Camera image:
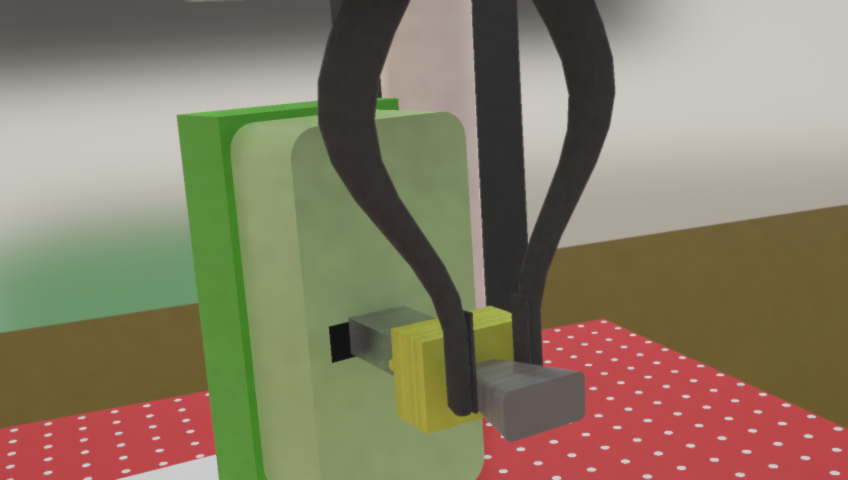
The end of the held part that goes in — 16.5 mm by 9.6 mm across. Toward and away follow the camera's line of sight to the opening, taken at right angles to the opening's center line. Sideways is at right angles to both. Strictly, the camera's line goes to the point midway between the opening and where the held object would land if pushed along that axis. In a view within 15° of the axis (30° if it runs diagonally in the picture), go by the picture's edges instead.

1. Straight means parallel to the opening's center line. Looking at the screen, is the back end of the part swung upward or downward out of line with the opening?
downward

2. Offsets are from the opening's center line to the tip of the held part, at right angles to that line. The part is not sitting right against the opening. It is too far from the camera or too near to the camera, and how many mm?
Too far from the camera, by 4 mm.

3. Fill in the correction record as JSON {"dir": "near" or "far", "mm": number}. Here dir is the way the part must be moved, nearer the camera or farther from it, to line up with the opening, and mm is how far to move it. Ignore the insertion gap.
{"dir": "near", "mm": 4}

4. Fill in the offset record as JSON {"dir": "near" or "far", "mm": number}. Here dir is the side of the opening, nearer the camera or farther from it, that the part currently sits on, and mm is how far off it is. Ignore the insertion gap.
{"dir": "far", "mm": 4}

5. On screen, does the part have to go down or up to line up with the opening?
Down

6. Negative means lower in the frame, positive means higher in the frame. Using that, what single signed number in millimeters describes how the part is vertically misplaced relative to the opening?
+4 mm

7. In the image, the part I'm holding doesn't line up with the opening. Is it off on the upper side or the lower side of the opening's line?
upper

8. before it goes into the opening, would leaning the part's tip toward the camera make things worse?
no
